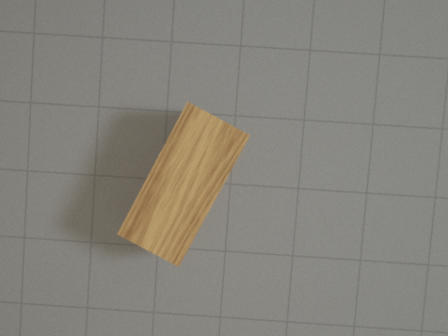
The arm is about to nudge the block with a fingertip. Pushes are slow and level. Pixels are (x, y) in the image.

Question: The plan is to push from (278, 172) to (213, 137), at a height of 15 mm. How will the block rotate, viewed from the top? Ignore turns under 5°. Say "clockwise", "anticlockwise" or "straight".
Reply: anticlockwise
